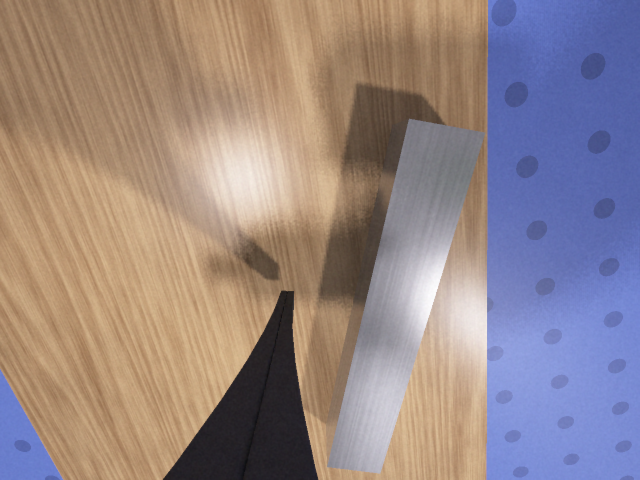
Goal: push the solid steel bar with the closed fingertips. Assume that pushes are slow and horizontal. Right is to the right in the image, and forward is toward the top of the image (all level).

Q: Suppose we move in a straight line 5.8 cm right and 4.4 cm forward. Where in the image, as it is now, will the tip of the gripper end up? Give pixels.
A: (466, 172)

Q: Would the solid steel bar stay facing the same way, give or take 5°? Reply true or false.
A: false

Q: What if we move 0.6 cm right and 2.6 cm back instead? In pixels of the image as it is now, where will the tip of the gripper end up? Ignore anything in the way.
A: (306, 357)

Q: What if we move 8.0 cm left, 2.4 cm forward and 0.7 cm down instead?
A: (67, 228)
